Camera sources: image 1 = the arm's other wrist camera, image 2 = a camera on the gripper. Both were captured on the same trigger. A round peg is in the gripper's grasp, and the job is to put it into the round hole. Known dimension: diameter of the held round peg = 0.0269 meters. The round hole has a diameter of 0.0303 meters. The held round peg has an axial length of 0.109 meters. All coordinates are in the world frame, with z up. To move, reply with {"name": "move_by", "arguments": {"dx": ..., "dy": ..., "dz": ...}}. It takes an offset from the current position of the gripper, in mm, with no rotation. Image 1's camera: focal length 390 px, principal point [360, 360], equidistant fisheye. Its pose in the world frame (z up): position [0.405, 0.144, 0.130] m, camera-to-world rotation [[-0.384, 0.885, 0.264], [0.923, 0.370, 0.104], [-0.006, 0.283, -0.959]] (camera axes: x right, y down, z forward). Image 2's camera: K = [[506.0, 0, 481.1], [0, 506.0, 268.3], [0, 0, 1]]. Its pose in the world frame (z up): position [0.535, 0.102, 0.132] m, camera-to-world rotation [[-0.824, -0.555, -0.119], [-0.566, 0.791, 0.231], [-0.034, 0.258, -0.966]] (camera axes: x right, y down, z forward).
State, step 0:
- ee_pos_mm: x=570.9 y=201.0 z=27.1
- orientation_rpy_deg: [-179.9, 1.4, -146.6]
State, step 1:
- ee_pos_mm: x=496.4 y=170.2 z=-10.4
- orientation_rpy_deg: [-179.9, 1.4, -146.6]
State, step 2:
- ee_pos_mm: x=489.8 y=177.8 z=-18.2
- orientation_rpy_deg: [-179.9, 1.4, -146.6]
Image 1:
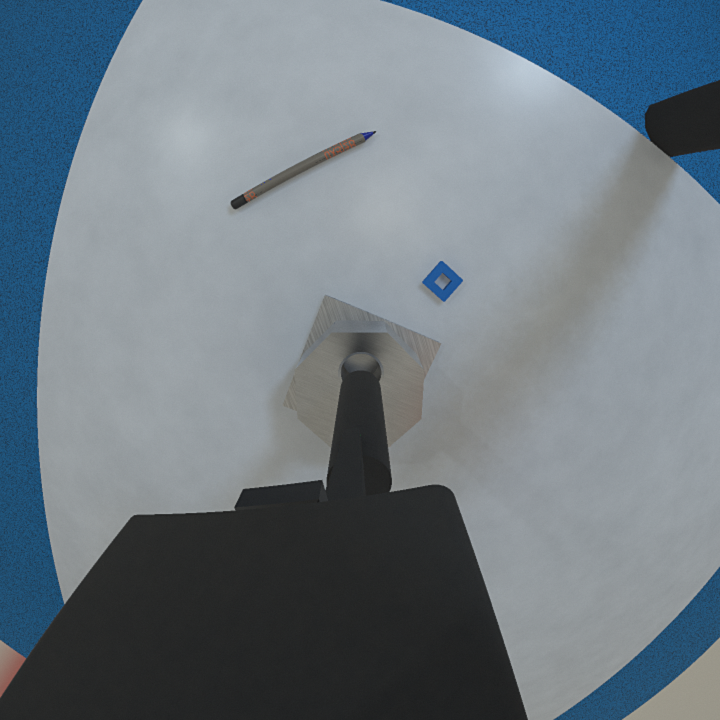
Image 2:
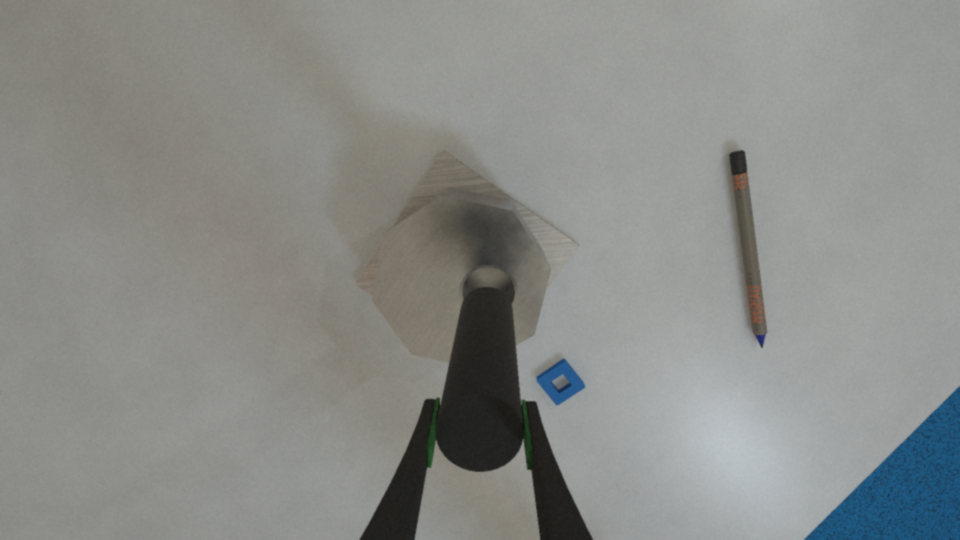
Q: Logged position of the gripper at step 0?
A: x=570.9 y=201.0 z=27.1

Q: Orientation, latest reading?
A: [-179.9, 1.4, -146.6]

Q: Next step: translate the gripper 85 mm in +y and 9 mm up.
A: {"name": "move_by", "arguments": {"dx": 0.0, "dy": 85.0, "dz": 9.0}}

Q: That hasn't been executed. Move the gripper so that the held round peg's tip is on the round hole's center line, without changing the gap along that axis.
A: {"name": "move_by", "arguments": {"dx": -0.4, "dy": 0.0, "dz": 0.0}}
